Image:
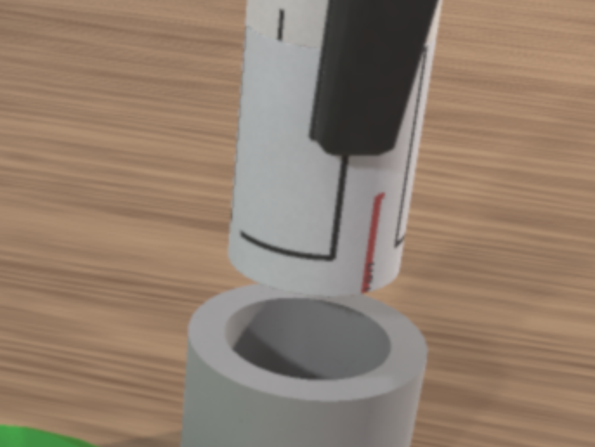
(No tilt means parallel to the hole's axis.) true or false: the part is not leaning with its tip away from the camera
true
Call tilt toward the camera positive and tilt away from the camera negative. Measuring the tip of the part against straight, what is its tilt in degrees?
+1.9°
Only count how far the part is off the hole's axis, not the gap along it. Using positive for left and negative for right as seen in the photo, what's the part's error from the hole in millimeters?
+0.6 mm
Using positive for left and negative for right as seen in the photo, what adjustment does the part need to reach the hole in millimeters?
-0.6 mm
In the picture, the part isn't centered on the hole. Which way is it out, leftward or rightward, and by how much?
Leftward, 0.6 mm
